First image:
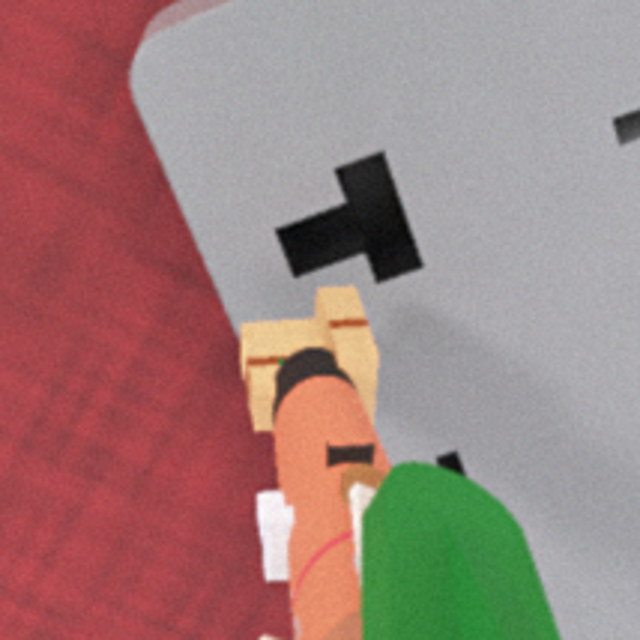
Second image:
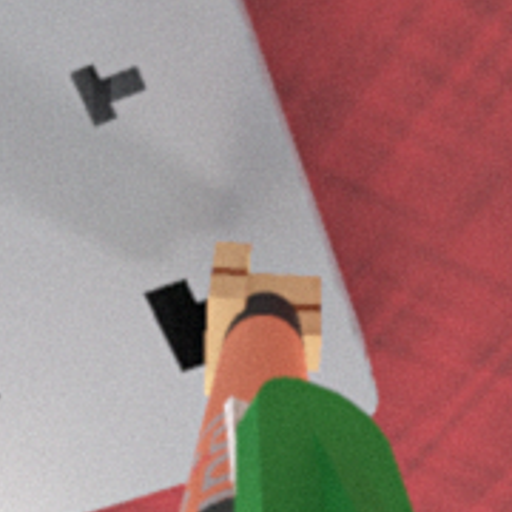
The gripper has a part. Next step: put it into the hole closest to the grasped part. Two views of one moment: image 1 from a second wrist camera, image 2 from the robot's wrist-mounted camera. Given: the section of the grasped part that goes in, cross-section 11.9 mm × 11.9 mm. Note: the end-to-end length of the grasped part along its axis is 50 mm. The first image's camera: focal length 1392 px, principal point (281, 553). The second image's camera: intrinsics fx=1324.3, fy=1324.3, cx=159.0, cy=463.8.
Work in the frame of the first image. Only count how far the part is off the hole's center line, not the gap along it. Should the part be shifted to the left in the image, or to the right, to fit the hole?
It should be shifted to the right.
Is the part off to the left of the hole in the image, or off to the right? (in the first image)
It's off to the left.
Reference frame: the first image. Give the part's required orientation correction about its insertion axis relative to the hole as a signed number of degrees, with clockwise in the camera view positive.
-21.5°
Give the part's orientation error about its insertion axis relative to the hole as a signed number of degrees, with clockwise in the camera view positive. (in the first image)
21.5°
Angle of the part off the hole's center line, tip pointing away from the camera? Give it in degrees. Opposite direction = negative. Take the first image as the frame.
-8.8
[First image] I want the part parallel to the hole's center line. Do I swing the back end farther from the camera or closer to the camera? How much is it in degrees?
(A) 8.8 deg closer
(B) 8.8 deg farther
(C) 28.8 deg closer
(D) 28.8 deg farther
A
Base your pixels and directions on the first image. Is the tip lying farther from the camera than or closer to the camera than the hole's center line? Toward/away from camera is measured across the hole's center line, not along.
Farther
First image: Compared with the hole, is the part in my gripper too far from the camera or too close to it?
It's too far from the camera.
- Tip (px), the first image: (295, 336)
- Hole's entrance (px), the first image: (343, 232)
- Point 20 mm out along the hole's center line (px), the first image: (348, 307)
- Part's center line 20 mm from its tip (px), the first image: (326, 450)
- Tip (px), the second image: (266, 289)
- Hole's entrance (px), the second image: (215, 316)
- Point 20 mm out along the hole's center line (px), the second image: (230, 428)
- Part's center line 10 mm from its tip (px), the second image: (264, 334)
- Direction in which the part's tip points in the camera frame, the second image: [0.10, -0.59, 0.80]
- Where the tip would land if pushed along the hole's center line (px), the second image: (260, 254)
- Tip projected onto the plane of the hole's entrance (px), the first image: (296, 310)
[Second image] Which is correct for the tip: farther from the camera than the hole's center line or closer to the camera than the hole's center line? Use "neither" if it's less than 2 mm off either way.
Closer
